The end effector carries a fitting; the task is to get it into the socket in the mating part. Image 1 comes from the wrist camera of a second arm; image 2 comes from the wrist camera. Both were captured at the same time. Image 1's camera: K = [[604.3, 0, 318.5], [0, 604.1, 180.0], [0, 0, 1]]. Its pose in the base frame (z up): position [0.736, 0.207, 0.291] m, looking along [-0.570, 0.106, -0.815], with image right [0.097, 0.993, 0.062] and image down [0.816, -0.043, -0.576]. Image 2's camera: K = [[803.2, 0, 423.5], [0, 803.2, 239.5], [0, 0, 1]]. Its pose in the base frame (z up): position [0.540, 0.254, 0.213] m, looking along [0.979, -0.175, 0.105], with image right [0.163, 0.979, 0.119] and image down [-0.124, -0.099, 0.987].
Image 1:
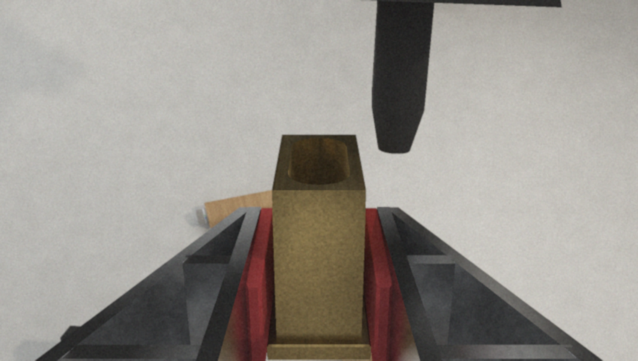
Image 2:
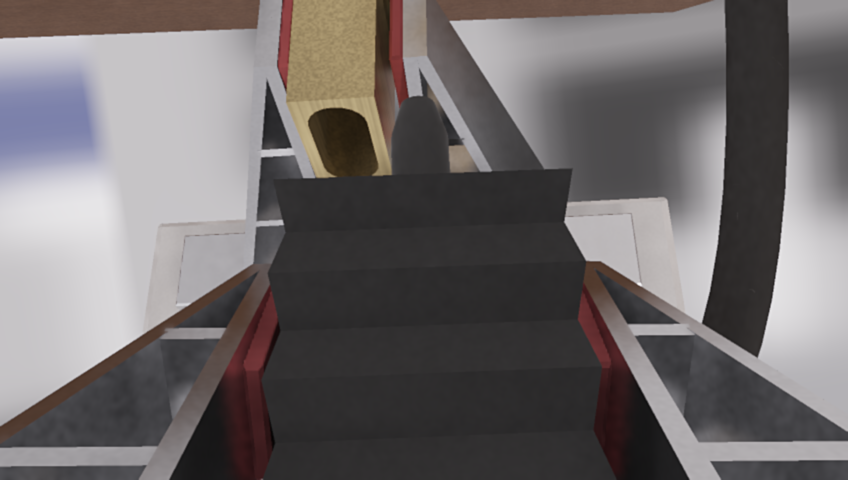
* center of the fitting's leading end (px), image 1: (393, 142)
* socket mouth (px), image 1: (319, 159)
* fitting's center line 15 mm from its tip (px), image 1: (399, 57)
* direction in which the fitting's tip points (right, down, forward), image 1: [-0.03, 0.94, 0.35]
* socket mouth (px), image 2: (344, 146)
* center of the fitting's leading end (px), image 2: (418, 122)
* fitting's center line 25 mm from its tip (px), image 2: (424, 260)
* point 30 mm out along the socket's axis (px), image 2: (338, 309)
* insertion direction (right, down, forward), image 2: [-0.01, -0.90, 0.44]
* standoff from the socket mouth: 0.7 mm
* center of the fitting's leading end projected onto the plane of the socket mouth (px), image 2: (418, 118)
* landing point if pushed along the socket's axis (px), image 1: (393, 145)
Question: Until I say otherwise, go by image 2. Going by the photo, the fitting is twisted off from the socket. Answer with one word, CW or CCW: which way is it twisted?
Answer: CW
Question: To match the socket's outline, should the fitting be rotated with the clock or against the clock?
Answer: against
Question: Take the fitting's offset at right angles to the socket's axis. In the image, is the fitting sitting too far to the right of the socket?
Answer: Yes
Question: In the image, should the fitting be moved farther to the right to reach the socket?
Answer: No
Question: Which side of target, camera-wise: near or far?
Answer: Near.
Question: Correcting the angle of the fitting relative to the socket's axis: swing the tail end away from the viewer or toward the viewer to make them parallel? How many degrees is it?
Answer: 2° away
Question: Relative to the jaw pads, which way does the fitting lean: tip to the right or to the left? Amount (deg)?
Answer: 2° left
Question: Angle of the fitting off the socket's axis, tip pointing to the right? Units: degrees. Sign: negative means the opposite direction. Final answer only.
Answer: -1
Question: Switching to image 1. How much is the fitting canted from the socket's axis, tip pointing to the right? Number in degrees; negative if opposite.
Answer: -2
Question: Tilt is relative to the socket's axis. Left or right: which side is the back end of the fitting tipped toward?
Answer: Right
